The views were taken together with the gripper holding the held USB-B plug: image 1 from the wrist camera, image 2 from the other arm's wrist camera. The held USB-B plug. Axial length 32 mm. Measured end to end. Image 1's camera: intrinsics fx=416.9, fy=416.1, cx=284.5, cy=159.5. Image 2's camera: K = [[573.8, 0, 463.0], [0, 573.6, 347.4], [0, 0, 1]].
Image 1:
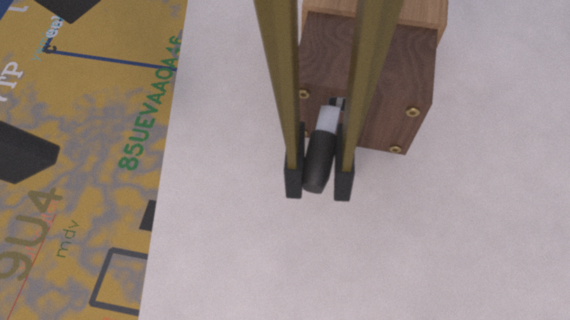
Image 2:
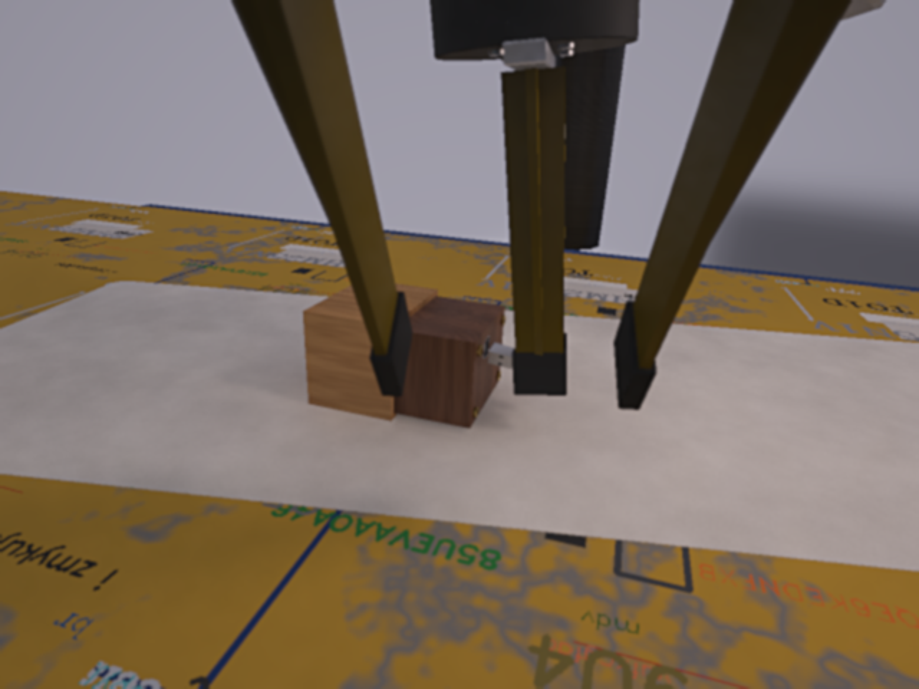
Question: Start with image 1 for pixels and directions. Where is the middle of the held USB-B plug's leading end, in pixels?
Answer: (330, 110)
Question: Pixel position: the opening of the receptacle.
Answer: (339, 104)
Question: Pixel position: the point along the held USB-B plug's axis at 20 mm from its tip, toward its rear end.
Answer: (319, 157)
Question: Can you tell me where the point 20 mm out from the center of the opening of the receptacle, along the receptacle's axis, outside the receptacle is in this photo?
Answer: (330, 148)
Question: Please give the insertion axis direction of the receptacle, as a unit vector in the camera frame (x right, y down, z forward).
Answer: [0.21, -0.88, 0.43]
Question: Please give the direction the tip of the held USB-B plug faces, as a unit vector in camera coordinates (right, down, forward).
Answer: [0.24, -0.91, 0.34]
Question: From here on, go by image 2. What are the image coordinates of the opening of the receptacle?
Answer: (486, 348)
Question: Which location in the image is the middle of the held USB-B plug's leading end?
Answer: (490, 353)
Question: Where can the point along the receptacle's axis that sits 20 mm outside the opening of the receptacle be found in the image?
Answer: (530, 355)
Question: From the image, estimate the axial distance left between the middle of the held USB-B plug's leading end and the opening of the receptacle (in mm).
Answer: 2.7
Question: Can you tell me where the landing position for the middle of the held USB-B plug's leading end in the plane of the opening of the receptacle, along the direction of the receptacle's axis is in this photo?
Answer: (484, 352)
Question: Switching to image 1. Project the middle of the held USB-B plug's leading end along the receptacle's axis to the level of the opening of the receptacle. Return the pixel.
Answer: (331, 104)
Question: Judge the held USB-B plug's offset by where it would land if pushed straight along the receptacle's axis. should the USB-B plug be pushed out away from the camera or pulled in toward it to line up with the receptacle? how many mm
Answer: pulled in toward the camera, 1.2 mm
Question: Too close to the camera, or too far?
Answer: Too far.
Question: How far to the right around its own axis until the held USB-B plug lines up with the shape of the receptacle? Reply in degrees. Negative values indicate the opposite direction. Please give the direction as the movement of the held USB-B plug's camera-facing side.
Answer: 2
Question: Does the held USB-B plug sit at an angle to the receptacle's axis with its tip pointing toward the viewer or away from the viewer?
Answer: toward
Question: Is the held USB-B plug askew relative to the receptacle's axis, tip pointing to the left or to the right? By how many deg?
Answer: 2° right
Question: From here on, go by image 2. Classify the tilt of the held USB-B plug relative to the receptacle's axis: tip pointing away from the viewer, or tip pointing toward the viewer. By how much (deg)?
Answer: 1° toward
